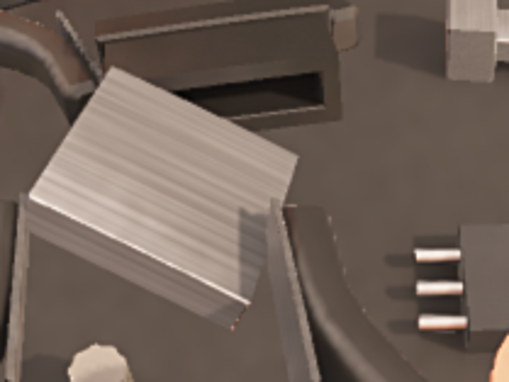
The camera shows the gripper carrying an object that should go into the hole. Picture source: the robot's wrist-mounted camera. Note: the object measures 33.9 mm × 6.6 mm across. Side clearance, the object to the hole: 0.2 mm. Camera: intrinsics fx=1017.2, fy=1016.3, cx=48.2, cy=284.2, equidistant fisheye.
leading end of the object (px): (198, 124)
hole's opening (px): (225, 102)
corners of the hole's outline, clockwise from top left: (126, 98), (320, 72), (323, 106), (132, 131)
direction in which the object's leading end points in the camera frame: [0.36, -0.65, 0.67]
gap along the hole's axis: 10.3 mm
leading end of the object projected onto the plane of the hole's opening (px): (194, 93)
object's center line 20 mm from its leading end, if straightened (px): (207, 194)

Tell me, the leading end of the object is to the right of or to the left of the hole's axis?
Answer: left

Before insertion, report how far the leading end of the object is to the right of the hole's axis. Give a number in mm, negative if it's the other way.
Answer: -5.1

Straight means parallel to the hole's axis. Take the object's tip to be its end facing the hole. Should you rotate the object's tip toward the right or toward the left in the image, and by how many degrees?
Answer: Toward the left, 19°

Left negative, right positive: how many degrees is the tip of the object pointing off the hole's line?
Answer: 19°

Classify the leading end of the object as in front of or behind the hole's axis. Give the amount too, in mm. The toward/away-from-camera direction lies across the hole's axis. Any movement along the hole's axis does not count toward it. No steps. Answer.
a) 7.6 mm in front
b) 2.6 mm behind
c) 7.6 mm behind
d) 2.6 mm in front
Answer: d

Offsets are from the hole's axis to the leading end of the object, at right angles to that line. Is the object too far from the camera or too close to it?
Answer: Too close to the camera, by 2.6 mm.

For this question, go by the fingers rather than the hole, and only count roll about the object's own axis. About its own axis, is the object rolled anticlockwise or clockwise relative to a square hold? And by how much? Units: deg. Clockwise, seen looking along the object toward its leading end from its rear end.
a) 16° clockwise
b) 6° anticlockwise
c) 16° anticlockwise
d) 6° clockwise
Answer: a

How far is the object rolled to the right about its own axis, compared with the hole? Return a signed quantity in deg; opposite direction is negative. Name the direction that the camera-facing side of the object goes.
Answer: 28

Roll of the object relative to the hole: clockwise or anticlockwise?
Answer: clockwise
